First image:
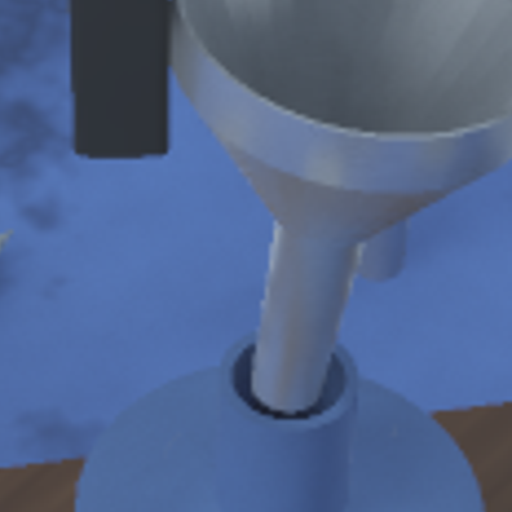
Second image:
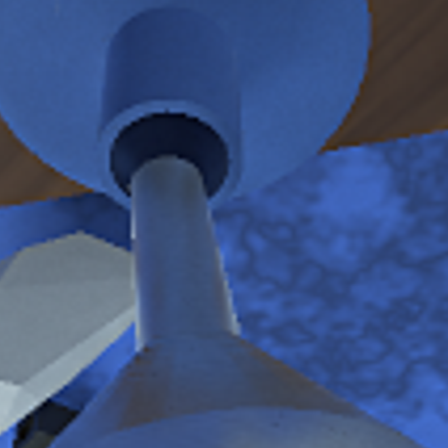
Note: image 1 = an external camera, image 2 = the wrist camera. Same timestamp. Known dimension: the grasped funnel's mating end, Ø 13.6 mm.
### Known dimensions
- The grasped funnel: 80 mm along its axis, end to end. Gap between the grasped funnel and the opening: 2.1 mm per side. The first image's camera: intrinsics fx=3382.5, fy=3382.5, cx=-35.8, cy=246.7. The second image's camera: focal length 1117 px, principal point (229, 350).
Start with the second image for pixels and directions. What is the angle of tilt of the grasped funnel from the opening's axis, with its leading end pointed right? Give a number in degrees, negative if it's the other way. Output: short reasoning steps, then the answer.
Leading end at (166, 186)
30 mm back along its center line: (186, 324)
If it were straight, that would be at (162, 325)
The difference has a component of 23.8 px right
At about 7.71 px/mm, that's 23.8 / 7.71 = 3.1 mm
Its rear end leans asin(3.1 / 30) = 6° that way, so its leading end points left
So: -6

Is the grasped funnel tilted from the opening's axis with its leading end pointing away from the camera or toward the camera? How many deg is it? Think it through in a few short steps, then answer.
Leading end at (166, 186)
30 mm back along its center line: (186, 324)
If it were straight, that would be at (162, 325)
The difference has a component of 1.3 px toward the camera
At about 5.49 px/mm, that's 1.3 / 5.49 = 0.2 mm
Its rear end leans asin(0.2 / 30) = 0° that way
So: 0 degrees

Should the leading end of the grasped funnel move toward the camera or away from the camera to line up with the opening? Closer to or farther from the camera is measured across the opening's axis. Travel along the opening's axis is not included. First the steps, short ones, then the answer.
The second image: leading end at (166, 186), opening at (169, 162)
The first image: leading end at (286, 385), opening at (288, 377)
Let g be the gap along the axis, d the offset away from the second image's camera, and s the offset to the right in the second image
s ≈ -0.4 mm
In the second image it looks 3.6 mm out along the axis: 0.58 g + 0.81 d = 3.6
In the first image it looks -1.3 mm out along the axis: 0.67 g - 0.74 d + 0.01 s = -1.3
Solving: g = 1.7 mm, d = 3.3 mm
So: toward
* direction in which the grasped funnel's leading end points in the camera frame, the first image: [-0.08, 0.69, 0.72]
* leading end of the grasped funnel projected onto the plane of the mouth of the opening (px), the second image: (166, 180)
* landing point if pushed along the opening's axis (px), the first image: (285, 392)

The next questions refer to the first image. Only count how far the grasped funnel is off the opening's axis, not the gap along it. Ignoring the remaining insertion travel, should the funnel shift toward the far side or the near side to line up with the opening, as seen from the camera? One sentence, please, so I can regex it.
It should shift toward the far side.

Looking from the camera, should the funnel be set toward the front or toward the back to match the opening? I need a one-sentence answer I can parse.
It should be set toward the back.
